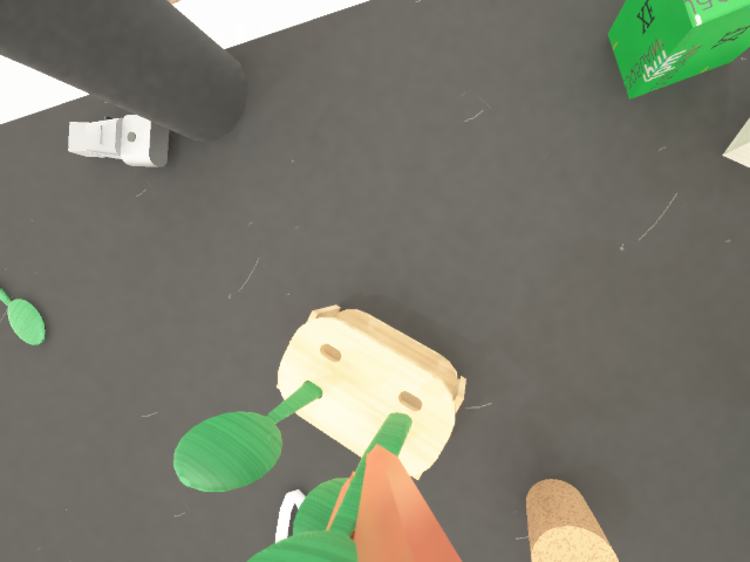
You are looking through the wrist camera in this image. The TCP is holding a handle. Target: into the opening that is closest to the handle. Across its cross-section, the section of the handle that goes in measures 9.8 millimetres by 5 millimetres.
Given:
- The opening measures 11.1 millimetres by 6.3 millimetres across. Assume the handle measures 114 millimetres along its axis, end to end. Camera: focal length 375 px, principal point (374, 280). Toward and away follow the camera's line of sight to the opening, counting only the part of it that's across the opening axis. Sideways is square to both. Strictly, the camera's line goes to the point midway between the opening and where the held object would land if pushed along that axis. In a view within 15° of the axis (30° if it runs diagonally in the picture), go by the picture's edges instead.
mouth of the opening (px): (410, 401)
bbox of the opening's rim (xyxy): [398, 391, 422, 411]
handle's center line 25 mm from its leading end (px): (387, 442)
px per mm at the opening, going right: 2.4
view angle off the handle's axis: 21°
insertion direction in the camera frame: [0.27, -0.03, 0.96]
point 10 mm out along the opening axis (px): (405, 409)
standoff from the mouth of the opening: 17.8 mm
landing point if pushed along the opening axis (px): (409, 401)
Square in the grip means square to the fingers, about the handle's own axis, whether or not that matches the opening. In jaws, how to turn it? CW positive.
+32°
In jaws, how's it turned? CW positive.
-32°
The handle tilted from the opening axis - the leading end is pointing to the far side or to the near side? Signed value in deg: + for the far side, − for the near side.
3
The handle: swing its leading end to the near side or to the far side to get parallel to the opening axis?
near side
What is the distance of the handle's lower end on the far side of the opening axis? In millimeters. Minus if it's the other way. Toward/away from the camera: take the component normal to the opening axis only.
0.1
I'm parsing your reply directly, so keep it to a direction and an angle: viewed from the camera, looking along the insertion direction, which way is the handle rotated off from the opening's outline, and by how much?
counterclockwise 22°
